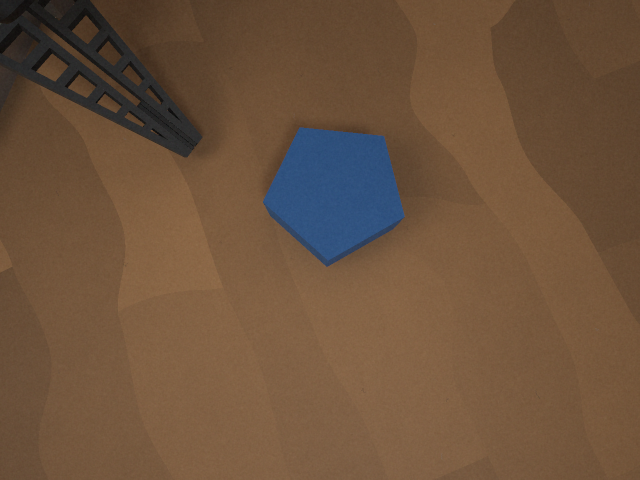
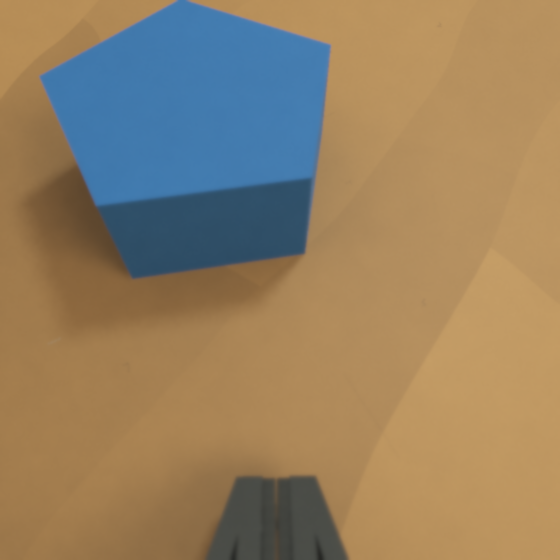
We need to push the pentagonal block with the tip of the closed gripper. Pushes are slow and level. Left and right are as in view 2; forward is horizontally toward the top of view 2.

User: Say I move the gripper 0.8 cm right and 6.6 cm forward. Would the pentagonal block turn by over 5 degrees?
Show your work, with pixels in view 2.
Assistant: The push goes from (276, 490) to (310, 181).
In view 2, it goes mostly up.
The center of mass is at (201, 138). Projected to the push's height, it's at (204, 155).
The push's line passes right of the center of mass.
Pushing up, right of the center of mass, turns it counterclockwise.
Answer: Yes.
